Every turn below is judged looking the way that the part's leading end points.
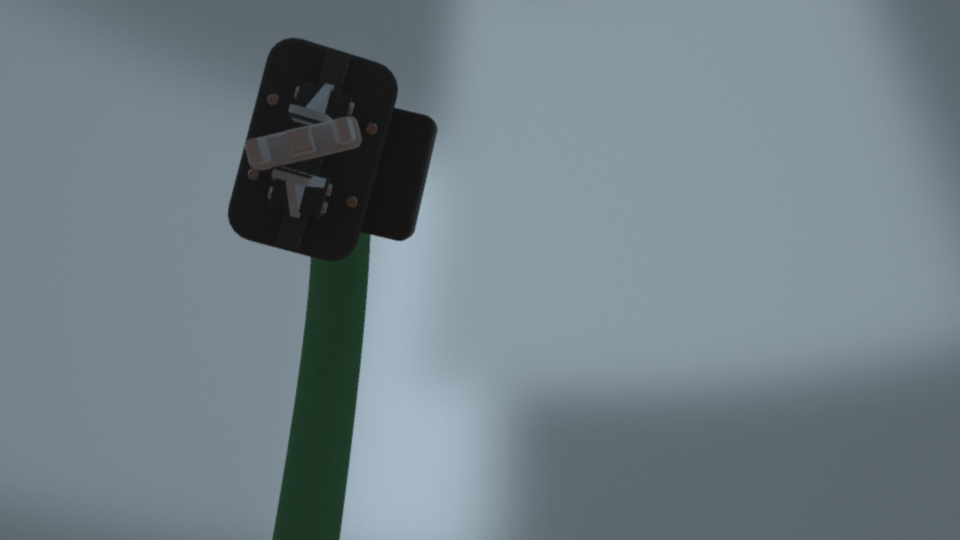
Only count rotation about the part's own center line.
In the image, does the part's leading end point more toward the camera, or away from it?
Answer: Toward

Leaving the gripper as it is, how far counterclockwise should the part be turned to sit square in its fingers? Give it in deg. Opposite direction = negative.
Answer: 30
